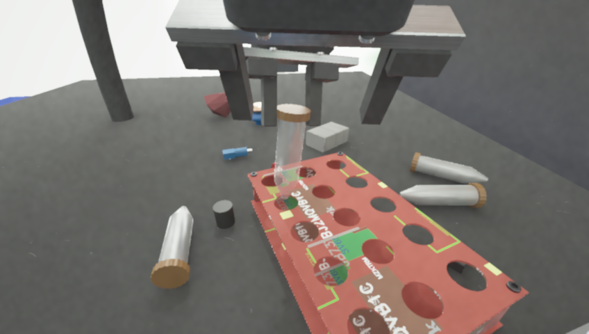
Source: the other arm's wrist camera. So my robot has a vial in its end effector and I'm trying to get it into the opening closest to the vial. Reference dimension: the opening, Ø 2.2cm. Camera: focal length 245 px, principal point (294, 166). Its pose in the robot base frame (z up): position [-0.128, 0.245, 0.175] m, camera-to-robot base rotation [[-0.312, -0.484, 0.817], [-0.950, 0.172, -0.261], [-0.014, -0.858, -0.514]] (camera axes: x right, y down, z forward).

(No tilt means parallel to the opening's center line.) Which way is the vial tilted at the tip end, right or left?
Left
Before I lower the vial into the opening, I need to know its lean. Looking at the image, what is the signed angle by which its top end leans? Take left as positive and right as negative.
-7°
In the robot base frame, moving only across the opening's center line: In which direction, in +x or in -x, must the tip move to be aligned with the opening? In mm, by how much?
6 mm -x
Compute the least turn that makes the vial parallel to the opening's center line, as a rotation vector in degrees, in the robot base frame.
[-7, 0, 0]
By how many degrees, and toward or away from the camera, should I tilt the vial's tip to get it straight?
2 degrees, away from the camera.
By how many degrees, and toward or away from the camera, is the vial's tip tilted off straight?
2 degrees, toward the camera.
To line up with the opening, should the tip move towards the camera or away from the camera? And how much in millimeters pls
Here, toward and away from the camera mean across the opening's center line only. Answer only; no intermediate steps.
6 mm towards
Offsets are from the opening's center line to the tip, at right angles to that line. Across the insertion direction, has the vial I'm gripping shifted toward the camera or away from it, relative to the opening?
It has shifted away from the camera.
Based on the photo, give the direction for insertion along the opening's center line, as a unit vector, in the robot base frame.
[0.00, 0.00, -1.00]
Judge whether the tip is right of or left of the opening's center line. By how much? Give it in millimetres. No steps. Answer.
1 mm left
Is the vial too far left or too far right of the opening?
left
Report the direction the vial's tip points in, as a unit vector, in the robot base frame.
[0.00, 0.12, -0.99]
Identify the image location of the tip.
(284, 197)
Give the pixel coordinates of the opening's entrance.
(286, 202)
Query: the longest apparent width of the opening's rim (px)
25
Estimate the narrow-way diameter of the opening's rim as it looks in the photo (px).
16
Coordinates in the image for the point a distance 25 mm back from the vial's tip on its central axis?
(286, 173)
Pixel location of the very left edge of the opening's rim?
(273, 202)
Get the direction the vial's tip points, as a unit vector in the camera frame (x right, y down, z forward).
[-0.10, 0.87, 0.48]
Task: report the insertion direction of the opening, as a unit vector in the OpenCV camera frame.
[0.01, 0.86, 0.51]
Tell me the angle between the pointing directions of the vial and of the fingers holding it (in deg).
15
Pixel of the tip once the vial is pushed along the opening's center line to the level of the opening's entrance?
(284, 198)
